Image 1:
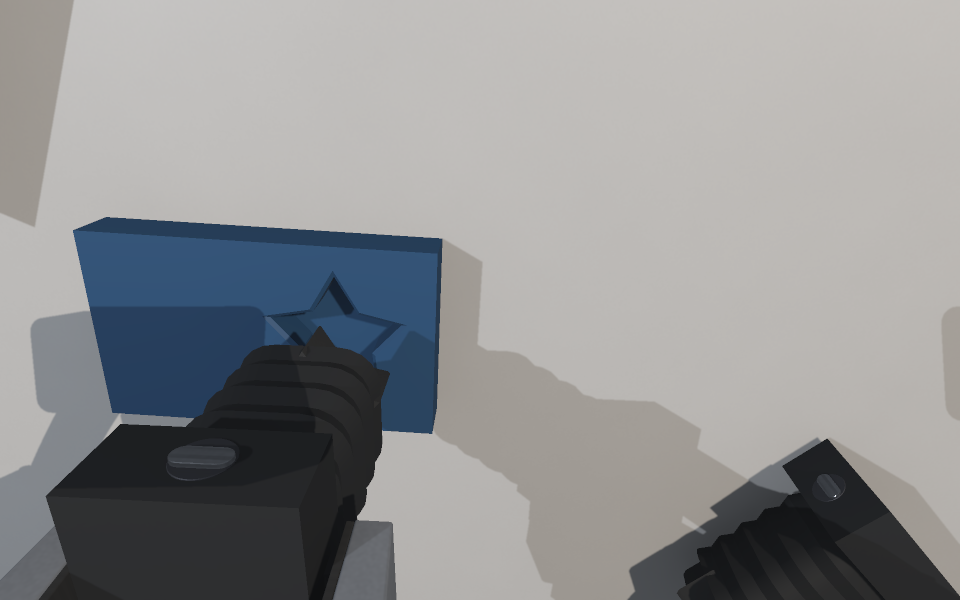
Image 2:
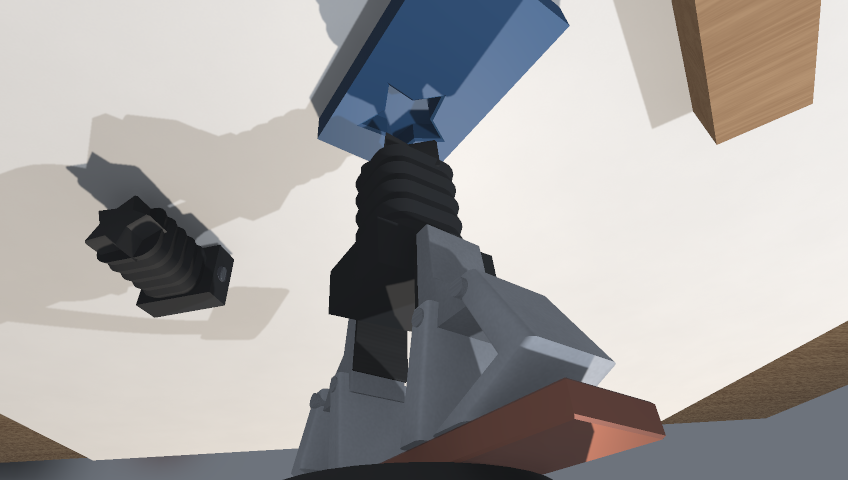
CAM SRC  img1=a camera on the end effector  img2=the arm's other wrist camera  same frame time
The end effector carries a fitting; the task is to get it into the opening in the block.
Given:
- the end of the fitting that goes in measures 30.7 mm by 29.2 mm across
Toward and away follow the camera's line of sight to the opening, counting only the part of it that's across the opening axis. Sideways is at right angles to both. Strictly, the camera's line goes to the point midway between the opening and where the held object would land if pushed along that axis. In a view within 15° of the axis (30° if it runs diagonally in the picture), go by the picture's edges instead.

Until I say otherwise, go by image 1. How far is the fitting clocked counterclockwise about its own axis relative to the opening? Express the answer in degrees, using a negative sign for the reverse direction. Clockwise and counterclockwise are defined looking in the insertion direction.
1

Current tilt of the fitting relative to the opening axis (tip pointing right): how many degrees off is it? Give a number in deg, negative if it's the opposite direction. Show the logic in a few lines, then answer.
Tip at (325, 386)
50 mm back along its center line: (237, 551)
If it were straight, that would be at (237, 551)
The difference has a component of 0.0 px left
At about 6.59 px/mm, that's 0.0 / 6.59 = 0.0 mm
Its rear end leans asin(0.0 / 50) = 0° that way
Answer: 0
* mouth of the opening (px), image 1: (335, 342)
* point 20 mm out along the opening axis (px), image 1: (313, 380)
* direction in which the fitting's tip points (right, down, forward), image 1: [0.03, -0.39, 0.92]
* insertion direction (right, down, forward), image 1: [0.03, -0.39, 0.92]
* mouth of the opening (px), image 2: (406, 122)
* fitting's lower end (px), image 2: (402, 161)
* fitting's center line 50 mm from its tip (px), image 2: (411, 269)
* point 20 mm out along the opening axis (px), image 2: (409, 155)
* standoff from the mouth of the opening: 20.6 mm
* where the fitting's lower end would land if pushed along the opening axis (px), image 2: (399, 126)
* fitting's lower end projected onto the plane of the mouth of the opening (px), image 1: (347, 346)
